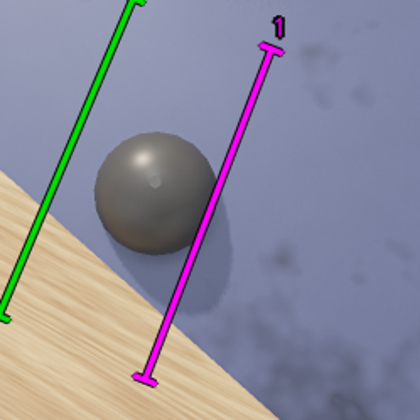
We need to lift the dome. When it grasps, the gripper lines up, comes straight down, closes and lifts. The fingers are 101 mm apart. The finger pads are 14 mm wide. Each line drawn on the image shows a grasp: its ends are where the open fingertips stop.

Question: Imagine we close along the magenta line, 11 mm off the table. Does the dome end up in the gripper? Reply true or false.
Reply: false
